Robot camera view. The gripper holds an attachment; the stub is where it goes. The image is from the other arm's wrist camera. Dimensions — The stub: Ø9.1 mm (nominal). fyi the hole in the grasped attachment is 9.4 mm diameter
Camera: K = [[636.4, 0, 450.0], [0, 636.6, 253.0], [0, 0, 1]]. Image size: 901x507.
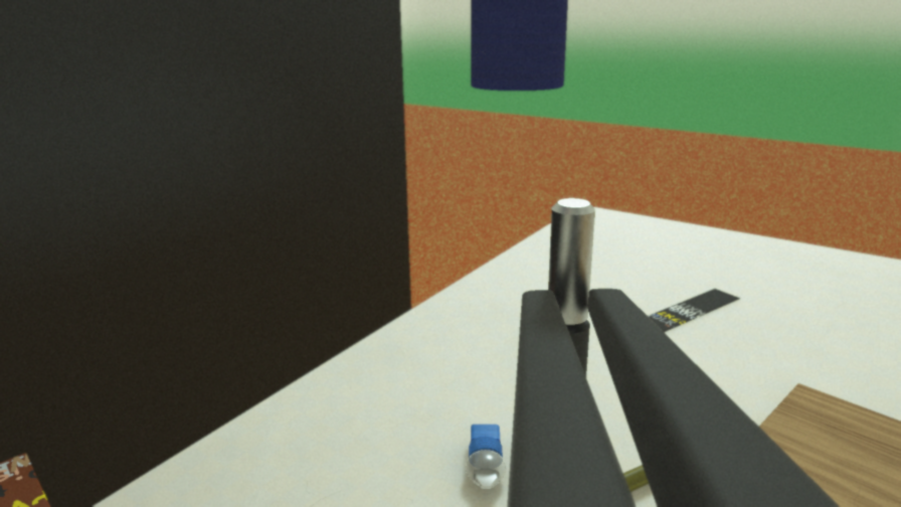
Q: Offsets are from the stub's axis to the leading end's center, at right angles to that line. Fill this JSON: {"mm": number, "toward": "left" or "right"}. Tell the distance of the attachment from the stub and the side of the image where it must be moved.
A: {"mm": 12.7, "toward": "right"}
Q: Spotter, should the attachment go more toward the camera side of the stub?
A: Yes
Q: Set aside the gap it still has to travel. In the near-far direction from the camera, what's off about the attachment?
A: It's too far from the camera.
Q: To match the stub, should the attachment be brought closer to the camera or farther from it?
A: Closer
